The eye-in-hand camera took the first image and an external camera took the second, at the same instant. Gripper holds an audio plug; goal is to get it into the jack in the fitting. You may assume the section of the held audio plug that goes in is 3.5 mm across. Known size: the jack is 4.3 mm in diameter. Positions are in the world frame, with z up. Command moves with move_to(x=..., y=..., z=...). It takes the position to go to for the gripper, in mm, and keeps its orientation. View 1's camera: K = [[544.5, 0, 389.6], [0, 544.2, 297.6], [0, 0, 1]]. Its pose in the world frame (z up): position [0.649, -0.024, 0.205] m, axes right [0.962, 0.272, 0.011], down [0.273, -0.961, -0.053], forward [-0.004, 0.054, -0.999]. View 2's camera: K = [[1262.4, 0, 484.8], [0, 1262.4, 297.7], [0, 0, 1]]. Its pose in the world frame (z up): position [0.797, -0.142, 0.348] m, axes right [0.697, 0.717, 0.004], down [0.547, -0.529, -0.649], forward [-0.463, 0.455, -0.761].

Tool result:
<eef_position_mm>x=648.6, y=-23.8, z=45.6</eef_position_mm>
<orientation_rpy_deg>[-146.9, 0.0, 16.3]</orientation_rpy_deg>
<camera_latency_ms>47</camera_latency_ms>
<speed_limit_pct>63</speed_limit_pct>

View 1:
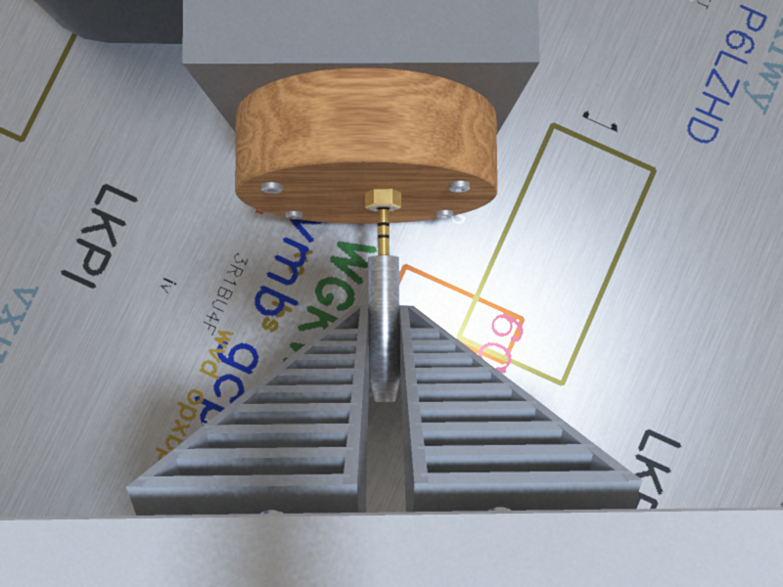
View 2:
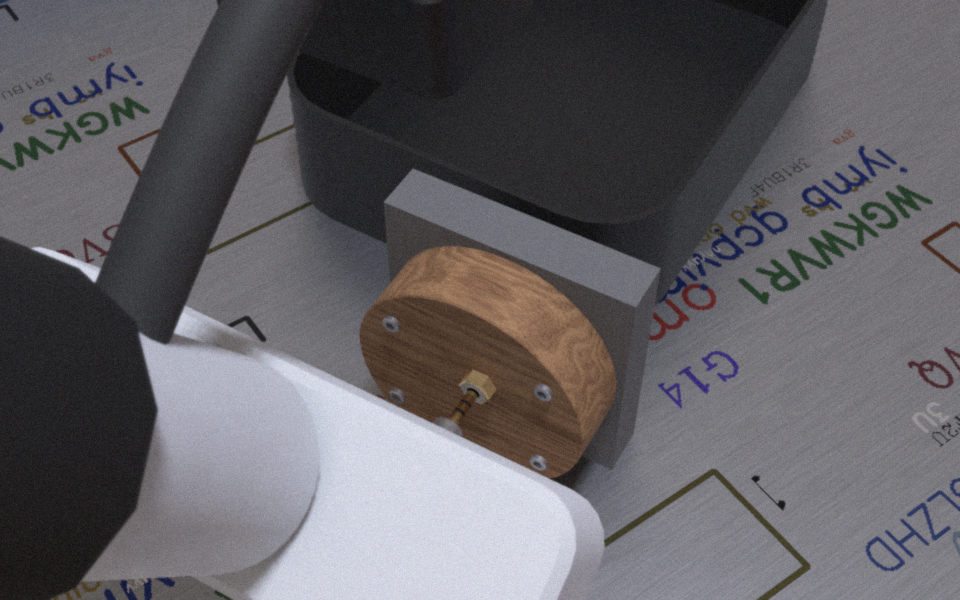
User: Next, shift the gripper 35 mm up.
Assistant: move_to(x=648.6, y=-23.8, z=80.6)
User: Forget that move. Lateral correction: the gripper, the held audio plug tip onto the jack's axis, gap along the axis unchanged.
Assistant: move_to(x=648.6, y=-23.8, z=45.7)
